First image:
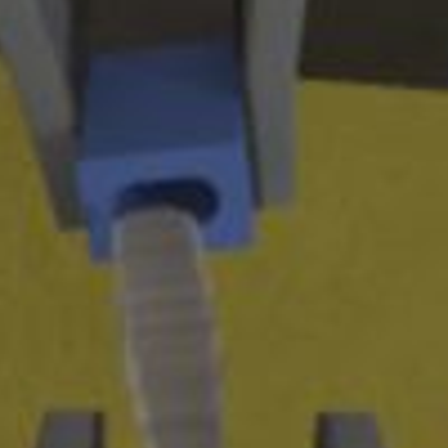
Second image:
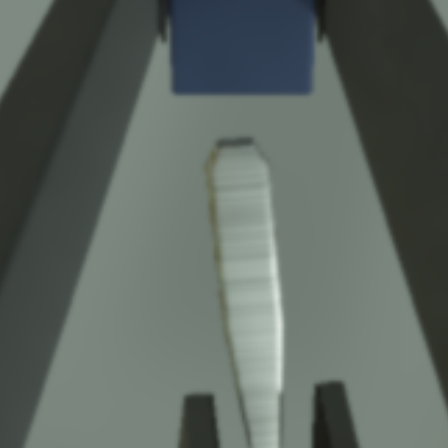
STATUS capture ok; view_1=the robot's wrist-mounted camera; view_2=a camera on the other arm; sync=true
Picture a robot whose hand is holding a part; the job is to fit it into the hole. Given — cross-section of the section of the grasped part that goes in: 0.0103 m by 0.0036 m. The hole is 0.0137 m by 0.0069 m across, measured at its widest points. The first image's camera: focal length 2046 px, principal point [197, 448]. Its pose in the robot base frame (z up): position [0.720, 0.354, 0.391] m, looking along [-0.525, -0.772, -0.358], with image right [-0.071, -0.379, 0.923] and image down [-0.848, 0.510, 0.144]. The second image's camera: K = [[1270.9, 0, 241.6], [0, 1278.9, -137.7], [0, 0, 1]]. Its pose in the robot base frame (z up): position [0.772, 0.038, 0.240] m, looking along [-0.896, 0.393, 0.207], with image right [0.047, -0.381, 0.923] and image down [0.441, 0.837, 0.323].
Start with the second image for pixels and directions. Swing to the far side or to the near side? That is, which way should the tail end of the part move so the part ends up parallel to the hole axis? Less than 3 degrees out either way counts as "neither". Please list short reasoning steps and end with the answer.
Leading end at [235, 142]
50 mm back along its center line: [258, 376]
If it were straight, that would be at [235, 376]
The difference has a component of 1.4 px to the near side
At about 4.69 px/mm, that's 1.4 / 4.69 = 0.3 mm
Its tail end leans asin(0.3 / 50) = 0° that way
=> neither
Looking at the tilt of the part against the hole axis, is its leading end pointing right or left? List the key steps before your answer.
Leading end at [235, 142]
50 mm back along its center line: [258, 376]
If it were straight, that would be at [235, 376]
The difference has a component of 22.5 px right
At about 5.81 px/mm, that's 22.5 / 5.81 = 3.9 mm
Its tail end leans asin(3.9 / 50) = 4° that way, so its leading end points left
=> Left
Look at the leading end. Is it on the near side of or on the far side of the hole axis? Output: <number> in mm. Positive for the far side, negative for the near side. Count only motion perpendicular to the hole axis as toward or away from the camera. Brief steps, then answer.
The second image: leading end at [235, 142], hole at [242, 66]
The first image: leading end at [152, 216], hole at [166, 204]
Let g be the gap along the axis, d the offset away from the second image's camera, and s the offset to the right in the second image
s ≈ -1.1 mm
In the second image it looks 11.5 mm out along the axis: 0.82 g - 0.58 d = 11.5
In the first image it looks 1.5 mm out along the axis: 0.42 g + 0.9 d - 0.13 s = 1.5
Solving: g = 11.3 mm, d = -3.8 mm
=> -3.8
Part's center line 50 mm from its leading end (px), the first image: [181, 425]
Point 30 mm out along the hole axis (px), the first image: [162, 316]
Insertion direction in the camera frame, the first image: [0.00, -0.53, 0.85]
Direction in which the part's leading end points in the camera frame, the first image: [-0.08, -0.51, 0.86]
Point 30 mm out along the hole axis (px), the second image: [242, 218]
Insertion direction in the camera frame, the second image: [0.00, -0.90, -0.44]
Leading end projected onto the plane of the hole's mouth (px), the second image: [235, 81]
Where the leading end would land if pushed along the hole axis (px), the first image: [153, 177]
